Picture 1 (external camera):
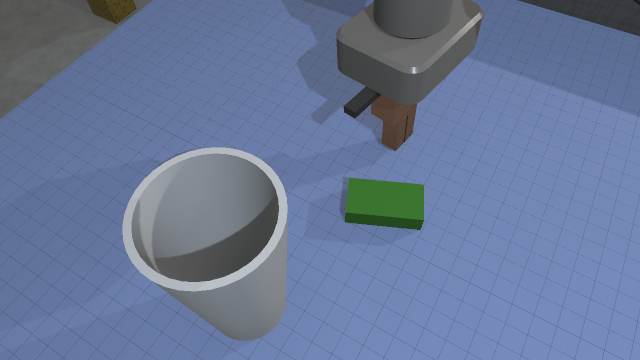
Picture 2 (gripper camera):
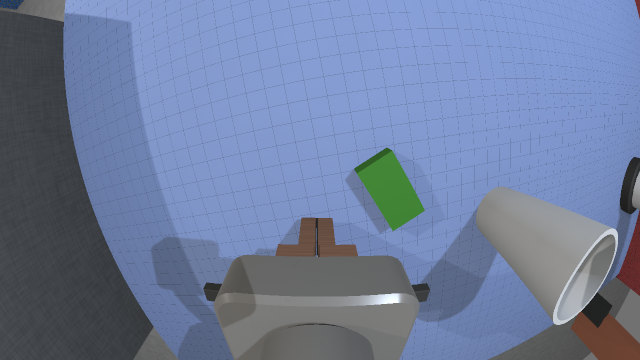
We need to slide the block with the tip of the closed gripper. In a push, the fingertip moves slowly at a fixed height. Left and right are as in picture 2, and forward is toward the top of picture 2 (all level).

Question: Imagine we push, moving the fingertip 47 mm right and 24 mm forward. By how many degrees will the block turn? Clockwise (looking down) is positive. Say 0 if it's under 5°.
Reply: 0
